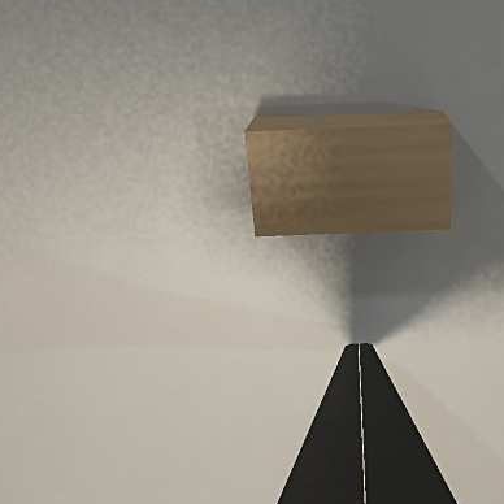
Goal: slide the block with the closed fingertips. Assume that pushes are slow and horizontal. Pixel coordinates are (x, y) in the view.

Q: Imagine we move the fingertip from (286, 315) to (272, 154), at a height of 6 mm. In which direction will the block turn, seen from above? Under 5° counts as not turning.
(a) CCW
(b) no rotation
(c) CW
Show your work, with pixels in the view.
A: In the view, it goes mostly up.
The center of mass is at (350, 172).
The push's line passes left of the center of mass.
Pushing up, left of the center of mass, turns it clockwise.
Answer: c
